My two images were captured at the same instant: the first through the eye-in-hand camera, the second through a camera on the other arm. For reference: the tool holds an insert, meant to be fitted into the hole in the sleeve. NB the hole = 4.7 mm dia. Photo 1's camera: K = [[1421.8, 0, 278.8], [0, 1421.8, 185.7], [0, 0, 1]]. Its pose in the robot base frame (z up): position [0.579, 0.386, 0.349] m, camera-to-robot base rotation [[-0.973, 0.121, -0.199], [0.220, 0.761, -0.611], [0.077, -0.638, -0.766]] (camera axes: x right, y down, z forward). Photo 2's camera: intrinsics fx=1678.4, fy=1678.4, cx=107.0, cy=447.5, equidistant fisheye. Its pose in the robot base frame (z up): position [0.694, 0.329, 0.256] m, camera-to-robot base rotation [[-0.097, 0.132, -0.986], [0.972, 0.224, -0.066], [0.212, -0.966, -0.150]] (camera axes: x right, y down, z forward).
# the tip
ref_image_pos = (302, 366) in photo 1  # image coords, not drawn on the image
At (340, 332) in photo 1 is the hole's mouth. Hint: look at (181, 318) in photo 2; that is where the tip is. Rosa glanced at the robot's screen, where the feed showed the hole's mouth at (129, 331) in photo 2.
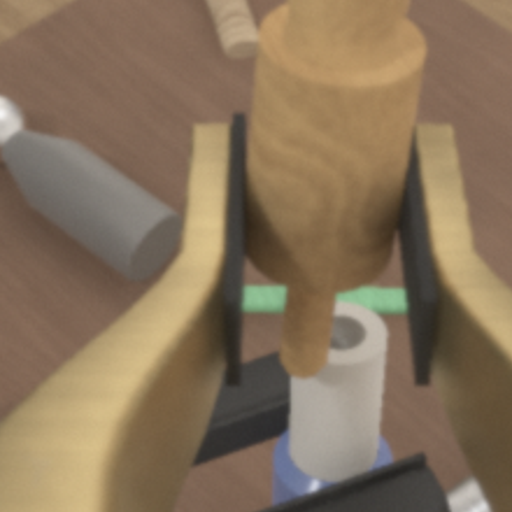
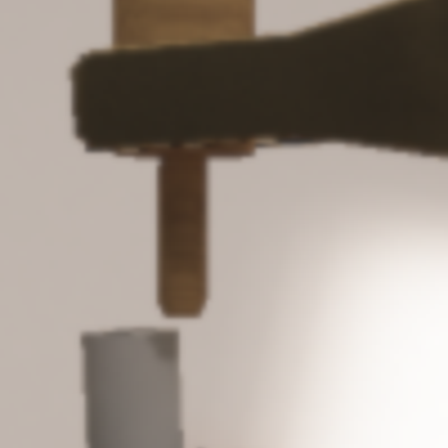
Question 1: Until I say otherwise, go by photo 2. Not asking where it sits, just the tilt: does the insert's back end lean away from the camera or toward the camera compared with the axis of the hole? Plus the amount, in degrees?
Away, 3 deg
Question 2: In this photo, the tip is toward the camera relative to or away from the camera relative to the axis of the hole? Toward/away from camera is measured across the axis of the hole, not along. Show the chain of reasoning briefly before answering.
Photo 2: tip at (181, 318), hole at (129, 331)
Photo 1: tip at (302, 366), hole at (340, 332)
Let g be the gap along the axis, d the offset away from photo 2's camera, and s the offset to the right in photo 2
s ≈ 4.4 mm
In photo 2 it looks 0.8 mm out along the axis: 1.0 g + 0.06 d = 0.8
In photo 1 it looks -3.0 mm across the axis (right is positive): 0.93 d + 0.37 s = -3.0
Solving: g = 1.1 mm, d = -5.0 mm
Answer: Toward
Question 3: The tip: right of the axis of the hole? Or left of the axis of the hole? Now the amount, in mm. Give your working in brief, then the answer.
Tip at (181, 318), hole at (129, 331)
Gap along the axis ≈ 1.2 mm
Pushed straight in, it lands at (182, 332)
Its miss has a component of 52.6 px right
Scale that way ≈ 11.84 px/mm
Offset = 52.6 / 11.84 = 4.4 mm
Answer: Right, 4.4 mm
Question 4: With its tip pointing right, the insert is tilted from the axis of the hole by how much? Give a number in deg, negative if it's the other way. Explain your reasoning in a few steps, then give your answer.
Tip at (181, 318)
20 mm back along its center line: (183, 78)
If it were straight, that would be at (171, 77)
The difference has a component of 12.3 px right
At about 12.08 px/mm, that's 12.3 / 12.08 = 1.0 mm
Its back end leans asin(1.0 / 20) = 3° that way, so its tip points left
Answer: -3
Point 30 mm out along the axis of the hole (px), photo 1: (356, 37)
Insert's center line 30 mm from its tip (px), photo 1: (338, 71)
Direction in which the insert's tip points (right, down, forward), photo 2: [-0.01, 1.00, 0.08]
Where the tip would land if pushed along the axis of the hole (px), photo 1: (301, 376)
